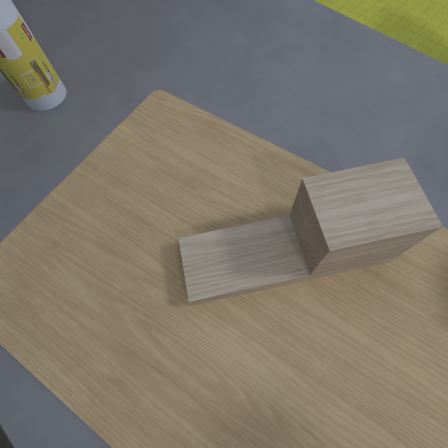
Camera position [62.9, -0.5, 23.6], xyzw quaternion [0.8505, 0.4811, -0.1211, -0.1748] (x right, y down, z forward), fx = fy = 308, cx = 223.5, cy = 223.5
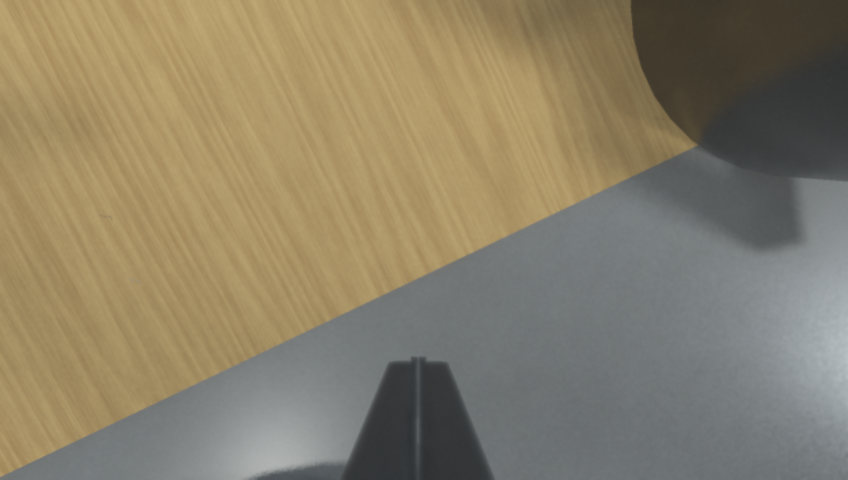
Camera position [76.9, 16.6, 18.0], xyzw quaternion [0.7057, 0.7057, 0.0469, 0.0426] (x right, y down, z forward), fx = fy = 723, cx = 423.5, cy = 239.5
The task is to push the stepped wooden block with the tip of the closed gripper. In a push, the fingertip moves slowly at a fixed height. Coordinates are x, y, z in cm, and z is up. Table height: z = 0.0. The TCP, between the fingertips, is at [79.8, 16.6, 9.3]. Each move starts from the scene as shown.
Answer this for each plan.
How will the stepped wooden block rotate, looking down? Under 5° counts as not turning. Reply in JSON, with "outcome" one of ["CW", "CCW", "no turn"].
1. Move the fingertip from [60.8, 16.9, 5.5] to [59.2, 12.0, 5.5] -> {"outcome": "no turn"}
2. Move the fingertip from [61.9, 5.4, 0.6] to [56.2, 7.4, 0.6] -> {"outcome": "CW"}
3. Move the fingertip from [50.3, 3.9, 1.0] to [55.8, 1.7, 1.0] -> {"outcome": "CCW"}
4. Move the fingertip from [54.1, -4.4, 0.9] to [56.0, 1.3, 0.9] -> {"outcome": "no turn"}
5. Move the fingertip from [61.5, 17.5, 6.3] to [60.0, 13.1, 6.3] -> {"outcome": "no turn"}
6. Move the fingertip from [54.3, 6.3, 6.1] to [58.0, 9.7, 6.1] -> {"outcome": "CW"}
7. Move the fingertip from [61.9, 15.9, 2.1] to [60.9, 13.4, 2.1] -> {"outcome": "no turn"}
